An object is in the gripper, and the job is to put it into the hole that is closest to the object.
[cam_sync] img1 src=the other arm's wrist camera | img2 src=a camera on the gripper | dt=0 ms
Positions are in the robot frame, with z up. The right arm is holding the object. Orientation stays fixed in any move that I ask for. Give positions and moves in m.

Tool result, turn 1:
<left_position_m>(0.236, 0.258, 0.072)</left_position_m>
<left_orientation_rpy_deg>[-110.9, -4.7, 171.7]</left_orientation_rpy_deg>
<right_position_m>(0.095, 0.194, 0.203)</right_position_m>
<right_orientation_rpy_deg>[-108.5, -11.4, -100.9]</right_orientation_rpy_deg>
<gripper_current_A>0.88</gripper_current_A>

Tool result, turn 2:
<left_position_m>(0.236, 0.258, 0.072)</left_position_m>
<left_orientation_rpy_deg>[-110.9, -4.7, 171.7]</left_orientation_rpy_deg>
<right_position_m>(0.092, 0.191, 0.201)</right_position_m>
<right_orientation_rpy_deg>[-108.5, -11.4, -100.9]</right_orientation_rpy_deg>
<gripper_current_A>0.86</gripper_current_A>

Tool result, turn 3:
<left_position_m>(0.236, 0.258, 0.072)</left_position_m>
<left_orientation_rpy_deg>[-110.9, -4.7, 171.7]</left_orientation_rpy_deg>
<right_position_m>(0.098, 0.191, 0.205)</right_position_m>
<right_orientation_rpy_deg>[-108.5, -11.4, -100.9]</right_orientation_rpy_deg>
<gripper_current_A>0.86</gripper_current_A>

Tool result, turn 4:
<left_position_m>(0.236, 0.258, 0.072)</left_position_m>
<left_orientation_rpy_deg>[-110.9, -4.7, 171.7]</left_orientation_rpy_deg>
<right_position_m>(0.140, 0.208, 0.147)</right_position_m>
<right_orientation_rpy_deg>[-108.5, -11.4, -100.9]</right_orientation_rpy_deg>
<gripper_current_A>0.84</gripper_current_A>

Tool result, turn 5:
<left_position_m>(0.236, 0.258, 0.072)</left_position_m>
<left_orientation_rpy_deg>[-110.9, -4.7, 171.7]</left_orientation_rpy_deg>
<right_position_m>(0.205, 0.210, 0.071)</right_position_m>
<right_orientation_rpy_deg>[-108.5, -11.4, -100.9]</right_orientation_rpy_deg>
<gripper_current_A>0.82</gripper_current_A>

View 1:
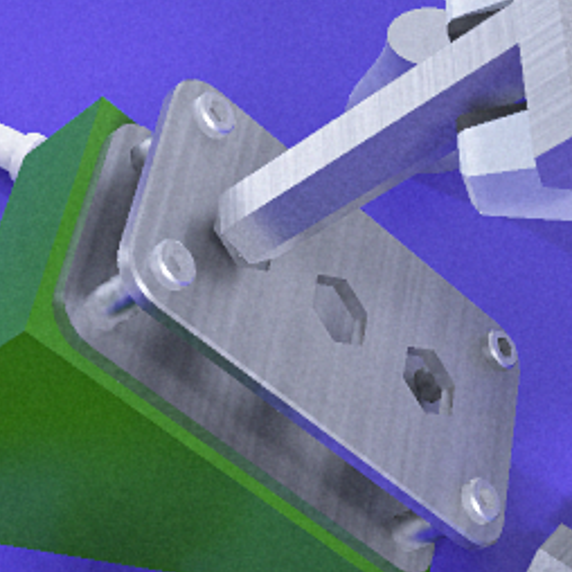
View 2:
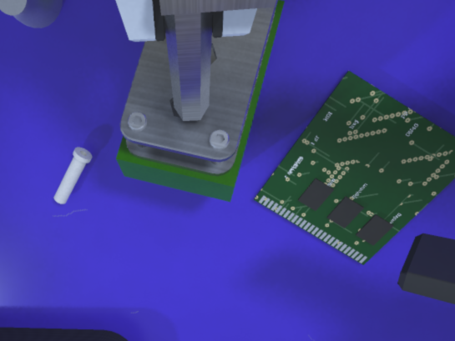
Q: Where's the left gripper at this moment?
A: (0.236, 0.258, 0.072)
